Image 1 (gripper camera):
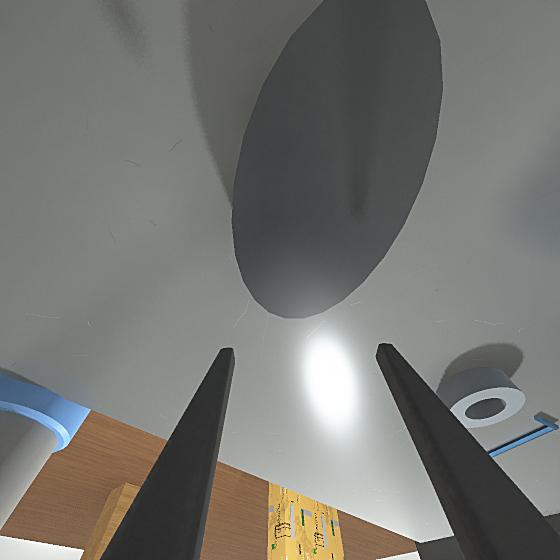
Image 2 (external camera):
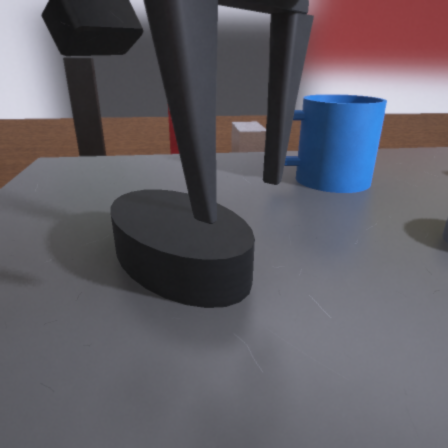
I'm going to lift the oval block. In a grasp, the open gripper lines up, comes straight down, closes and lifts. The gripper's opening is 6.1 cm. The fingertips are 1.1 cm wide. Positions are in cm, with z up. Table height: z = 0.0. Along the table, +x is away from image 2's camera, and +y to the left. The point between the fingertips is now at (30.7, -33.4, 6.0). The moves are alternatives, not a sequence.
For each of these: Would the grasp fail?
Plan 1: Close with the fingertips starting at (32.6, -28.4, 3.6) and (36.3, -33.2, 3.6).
Yes.
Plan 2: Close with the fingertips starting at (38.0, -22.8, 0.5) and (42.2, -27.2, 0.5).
Yes.
